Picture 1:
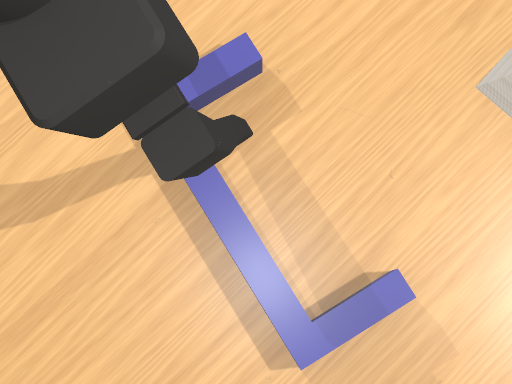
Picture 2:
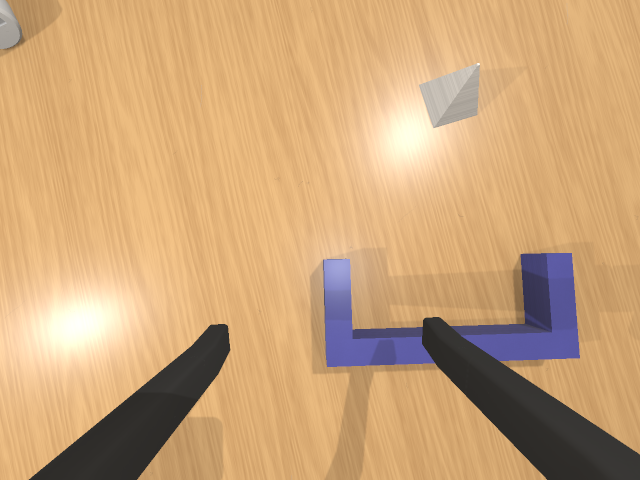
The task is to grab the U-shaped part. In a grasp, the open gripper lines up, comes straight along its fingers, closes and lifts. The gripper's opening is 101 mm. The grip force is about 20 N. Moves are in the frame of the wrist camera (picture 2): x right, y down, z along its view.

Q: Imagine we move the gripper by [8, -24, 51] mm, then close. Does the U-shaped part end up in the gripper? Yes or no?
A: Yes

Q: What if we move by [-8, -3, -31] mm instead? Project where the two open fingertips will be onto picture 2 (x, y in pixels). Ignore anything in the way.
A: [186, 355] and [430, 347]

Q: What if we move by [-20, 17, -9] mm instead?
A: [182, 379] and [388, 372]

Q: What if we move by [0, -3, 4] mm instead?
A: [231, 330] and [419, 323]
